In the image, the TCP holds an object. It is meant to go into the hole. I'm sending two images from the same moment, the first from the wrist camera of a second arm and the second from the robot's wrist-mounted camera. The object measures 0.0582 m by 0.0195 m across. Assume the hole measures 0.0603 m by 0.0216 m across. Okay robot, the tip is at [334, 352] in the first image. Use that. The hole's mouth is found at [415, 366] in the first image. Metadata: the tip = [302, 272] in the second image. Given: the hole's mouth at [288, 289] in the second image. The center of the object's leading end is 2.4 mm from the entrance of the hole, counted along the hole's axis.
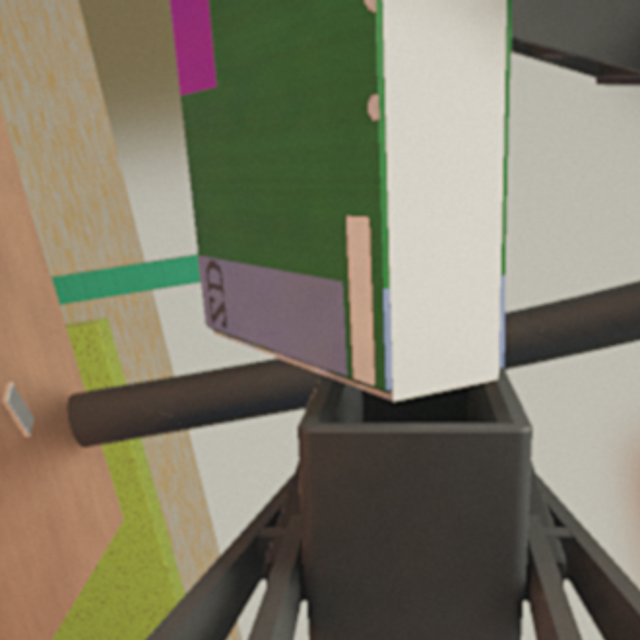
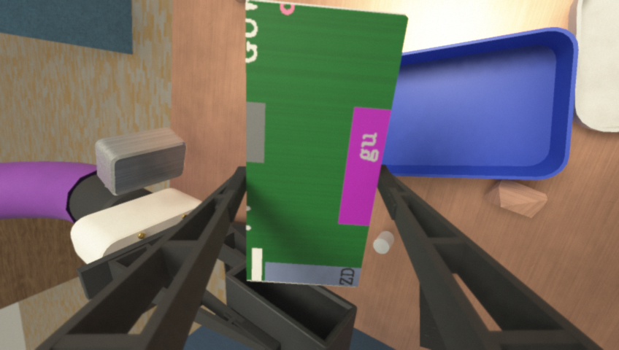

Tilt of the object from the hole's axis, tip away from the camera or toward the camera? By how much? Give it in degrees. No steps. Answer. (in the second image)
toward, 1°
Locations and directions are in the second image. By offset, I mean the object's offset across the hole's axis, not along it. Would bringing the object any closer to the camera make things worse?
No
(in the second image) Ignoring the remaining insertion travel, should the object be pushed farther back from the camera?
No.
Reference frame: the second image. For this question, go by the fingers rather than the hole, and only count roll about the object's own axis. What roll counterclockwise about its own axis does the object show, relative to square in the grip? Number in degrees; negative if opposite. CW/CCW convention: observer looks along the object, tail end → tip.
0
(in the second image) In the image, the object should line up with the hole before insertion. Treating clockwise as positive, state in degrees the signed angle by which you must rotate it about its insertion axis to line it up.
+36°
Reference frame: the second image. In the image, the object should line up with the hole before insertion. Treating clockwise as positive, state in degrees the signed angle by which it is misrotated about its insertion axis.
-36°
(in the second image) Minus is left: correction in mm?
-7 mm
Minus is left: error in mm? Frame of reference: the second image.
7 mm
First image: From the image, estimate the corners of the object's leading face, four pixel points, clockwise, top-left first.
[212, 333], [297, 322], [495, 377], [391, 399]
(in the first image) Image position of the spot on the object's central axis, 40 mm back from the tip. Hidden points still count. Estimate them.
[320, 74]
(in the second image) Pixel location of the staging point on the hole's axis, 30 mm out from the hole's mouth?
[291, 243]
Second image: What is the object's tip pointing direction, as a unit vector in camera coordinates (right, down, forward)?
[-0.08, 0.92, 0.39]
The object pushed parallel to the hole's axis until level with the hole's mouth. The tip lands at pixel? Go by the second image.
[302, 275]
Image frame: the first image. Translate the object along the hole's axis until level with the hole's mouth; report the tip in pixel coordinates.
[335, 367]
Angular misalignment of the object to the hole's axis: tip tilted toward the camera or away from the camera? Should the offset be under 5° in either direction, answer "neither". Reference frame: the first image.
neither
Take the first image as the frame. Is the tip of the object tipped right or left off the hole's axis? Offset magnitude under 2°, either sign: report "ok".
ok
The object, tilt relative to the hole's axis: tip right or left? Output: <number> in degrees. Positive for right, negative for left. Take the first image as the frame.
+1
